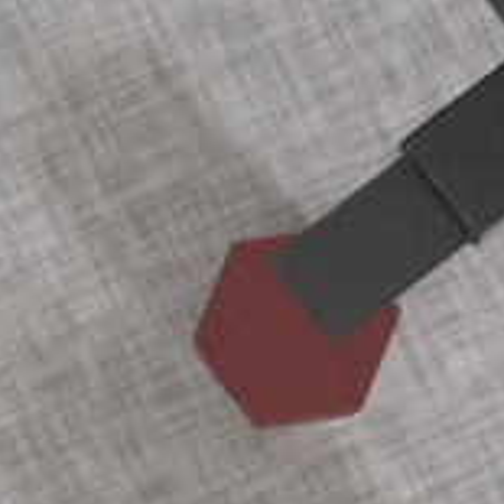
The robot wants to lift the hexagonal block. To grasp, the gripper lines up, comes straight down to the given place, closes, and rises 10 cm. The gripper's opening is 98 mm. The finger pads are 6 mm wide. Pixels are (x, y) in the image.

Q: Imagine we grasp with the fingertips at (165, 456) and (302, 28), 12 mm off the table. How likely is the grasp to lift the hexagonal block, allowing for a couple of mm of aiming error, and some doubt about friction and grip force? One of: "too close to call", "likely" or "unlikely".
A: unlikely
